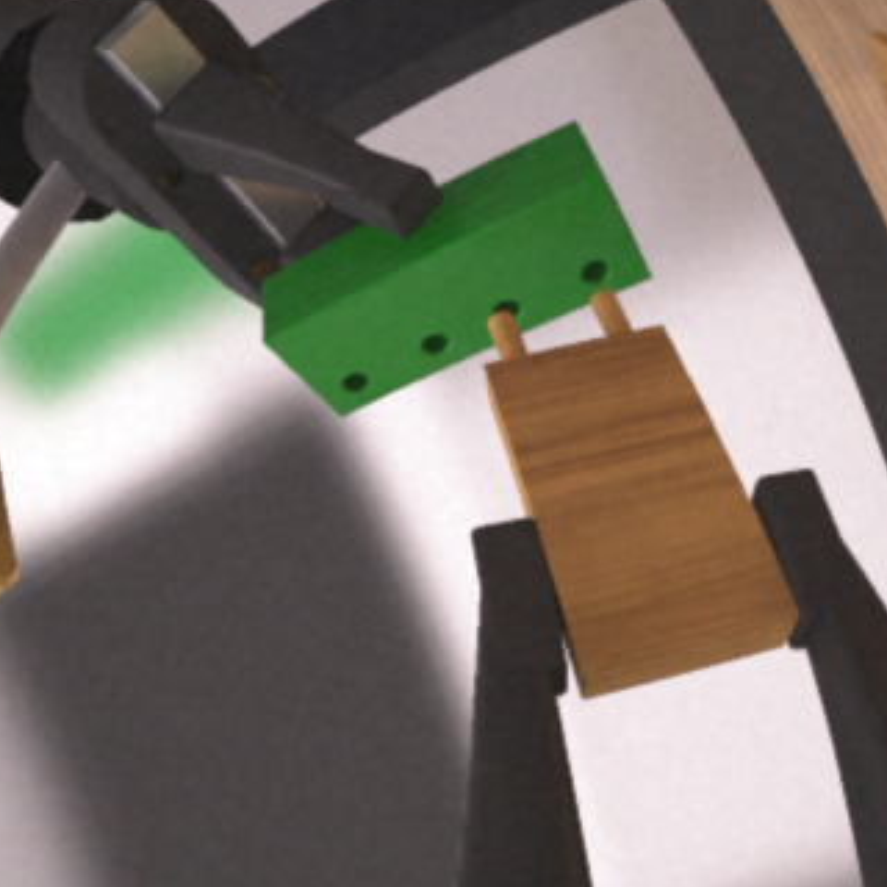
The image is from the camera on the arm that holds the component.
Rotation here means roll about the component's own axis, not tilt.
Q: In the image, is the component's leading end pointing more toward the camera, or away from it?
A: Away
